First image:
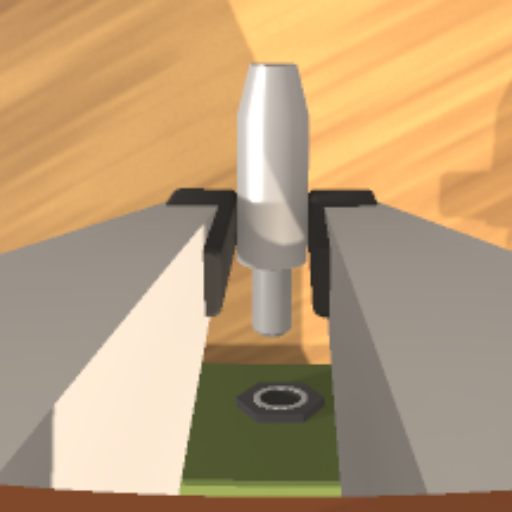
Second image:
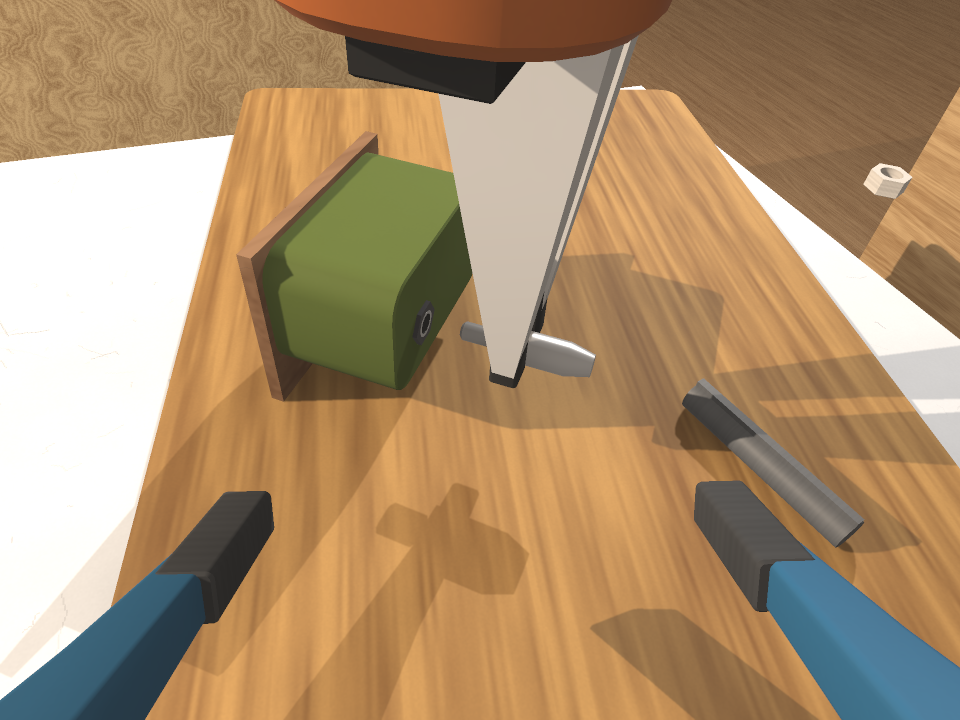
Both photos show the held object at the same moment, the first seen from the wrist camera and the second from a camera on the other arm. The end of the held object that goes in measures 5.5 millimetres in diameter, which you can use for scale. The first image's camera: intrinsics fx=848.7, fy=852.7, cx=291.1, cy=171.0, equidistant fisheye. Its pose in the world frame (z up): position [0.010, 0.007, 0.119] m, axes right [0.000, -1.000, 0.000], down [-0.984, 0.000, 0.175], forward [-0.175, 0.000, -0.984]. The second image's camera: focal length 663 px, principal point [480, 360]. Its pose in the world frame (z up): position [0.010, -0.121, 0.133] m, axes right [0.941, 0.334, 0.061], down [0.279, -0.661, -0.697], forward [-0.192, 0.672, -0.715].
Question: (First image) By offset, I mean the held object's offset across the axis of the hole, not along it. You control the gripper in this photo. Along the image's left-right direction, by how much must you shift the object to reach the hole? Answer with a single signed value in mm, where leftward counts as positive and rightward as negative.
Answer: -1 mm
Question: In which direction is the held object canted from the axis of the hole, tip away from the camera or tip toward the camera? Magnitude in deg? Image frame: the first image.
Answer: away, 2°
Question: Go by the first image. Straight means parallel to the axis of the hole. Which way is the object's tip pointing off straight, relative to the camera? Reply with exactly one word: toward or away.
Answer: away
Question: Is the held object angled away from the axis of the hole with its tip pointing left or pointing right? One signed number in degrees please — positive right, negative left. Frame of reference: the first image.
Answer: -1
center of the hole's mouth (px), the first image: [280, 397]
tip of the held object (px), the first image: [272, 332]
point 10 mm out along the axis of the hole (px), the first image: [280, 335]
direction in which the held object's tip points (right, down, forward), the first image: [-0.01, 0.98, 0.20]
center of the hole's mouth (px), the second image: [425, 323]
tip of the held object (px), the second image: [462, 329]
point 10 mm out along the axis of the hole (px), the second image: [458, 333]
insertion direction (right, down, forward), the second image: [-0.94, -0.28, 0.19]
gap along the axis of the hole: 11 mm
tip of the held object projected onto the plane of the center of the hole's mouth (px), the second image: [427, 319]
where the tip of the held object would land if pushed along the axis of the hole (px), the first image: [272, 398]
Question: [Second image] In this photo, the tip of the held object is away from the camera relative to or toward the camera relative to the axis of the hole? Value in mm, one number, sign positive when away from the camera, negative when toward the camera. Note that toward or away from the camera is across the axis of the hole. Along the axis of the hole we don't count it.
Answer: 0
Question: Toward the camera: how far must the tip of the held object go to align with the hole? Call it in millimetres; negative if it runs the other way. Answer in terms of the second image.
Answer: 0
